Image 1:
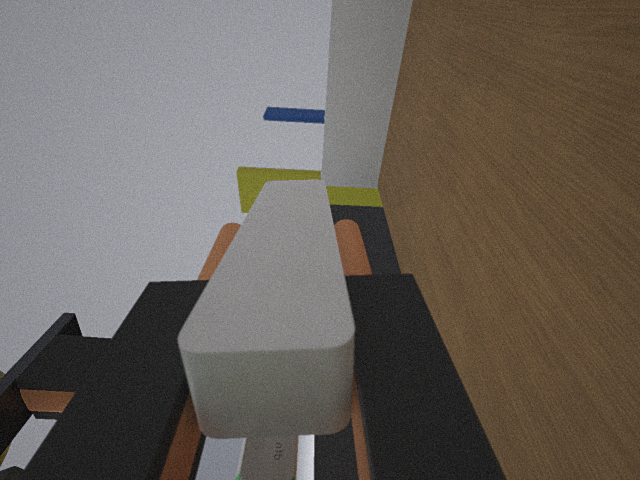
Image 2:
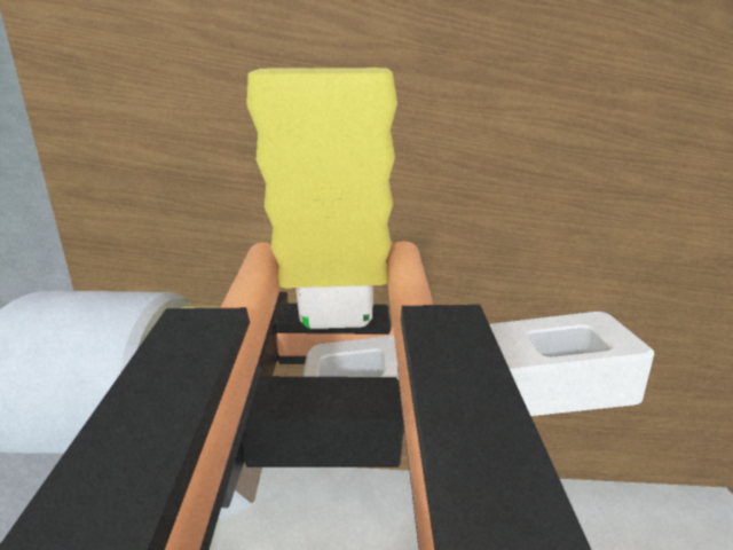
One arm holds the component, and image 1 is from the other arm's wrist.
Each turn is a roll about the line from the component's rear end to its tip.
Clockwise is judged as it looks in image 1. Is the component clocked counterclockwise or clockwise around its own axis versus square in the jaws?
clockwise

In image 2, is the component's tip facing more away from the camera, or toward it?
away
